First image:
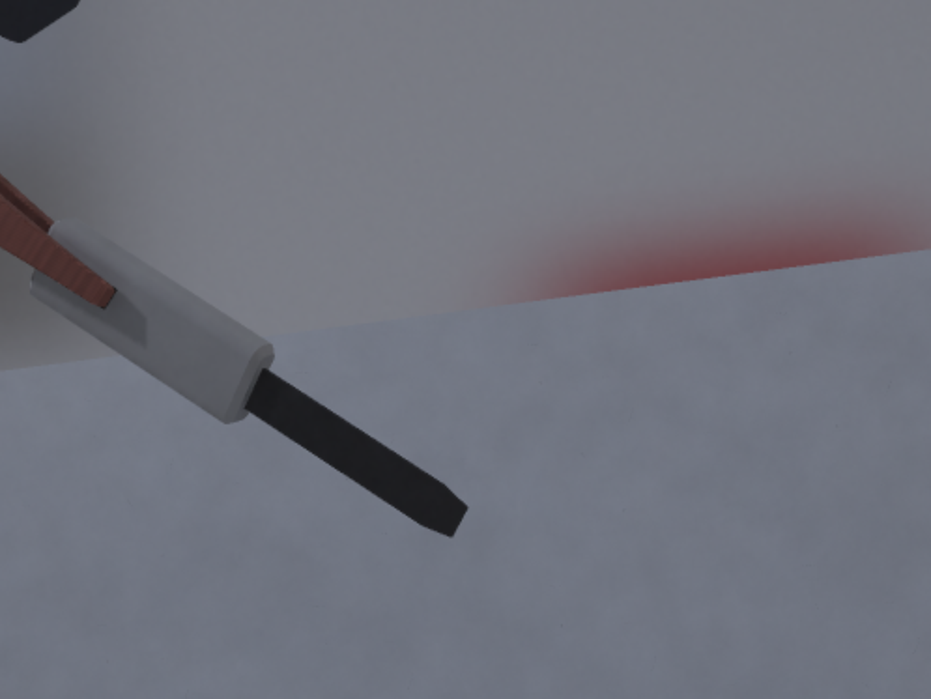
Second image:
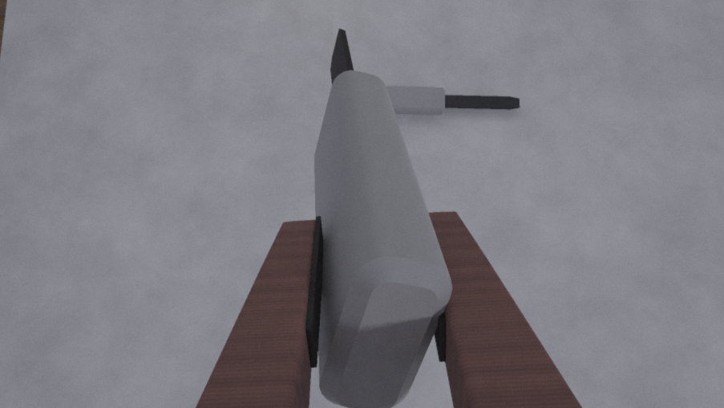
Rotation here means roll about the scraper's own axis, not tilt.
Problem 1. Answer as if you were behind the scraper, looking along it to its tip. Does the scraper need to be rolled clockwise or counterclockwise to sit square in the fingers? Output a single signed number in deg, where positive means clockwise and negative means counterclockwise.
-18.7
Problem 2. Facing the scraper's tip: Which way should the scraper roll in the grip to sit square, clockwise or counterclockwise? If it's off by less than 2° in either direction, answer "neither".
Clockwise
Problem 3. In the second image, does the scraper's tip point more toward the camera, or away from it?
Away
